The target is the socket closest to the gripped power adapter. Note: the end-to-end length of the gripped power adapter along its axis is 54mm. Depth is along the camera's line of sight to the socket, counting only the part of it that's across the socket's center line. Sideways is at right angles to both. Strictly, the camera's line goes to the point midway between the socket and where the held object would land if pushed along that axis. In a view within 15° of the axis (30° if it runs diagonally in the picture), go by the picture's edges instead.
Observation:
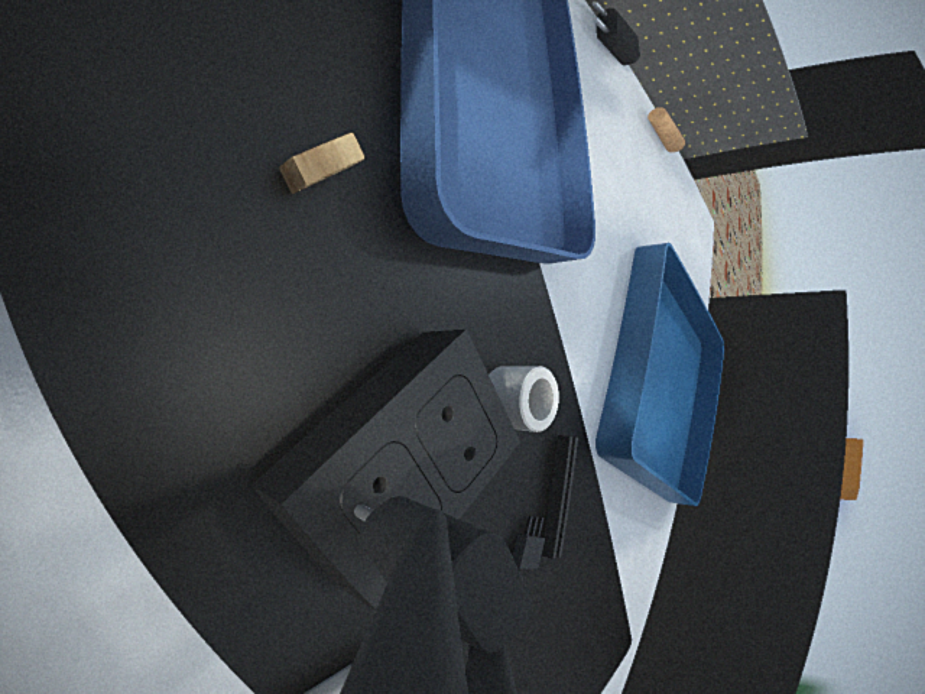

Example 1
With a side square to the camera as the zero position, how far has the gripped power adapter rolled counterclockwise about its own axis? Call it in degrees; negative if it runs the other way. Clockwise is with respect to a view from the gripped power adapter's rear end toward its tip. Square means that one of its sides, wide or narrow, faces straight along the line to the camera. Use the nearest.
-23
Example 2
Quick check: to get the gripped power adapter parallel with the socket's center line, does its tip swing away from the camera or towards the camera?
towards
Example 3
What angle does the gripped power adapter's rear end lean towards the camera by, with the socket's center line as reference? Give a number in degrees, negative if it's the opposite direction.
3
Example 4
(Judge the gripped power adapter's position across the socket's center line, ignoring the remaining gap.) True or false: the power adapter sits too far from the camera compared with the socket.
False
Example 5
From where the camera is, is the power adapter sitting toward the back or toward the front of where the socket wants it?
front
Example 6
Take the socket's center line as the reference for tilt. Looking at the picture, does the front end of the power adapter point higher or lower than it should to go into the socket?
higher
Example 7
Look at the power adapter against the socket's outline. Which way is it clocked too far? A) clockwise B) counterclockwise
A
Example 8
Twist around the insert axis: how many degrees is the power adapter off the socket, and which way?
6°, clockwise
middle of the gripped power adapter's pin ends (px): (373,532)
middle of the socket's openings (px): (395,506)
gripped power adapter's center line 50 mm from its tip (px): (482,592)
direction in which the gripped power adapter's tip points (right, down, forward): [-0.65, 0.00, 0.76]
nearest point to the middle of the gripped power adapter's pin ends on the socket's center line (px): (395,506)
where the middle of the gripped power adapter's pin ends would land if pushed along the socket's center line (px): (372,532)
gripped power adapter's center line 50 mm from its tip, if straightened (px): (492,583)
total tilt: 4 deg
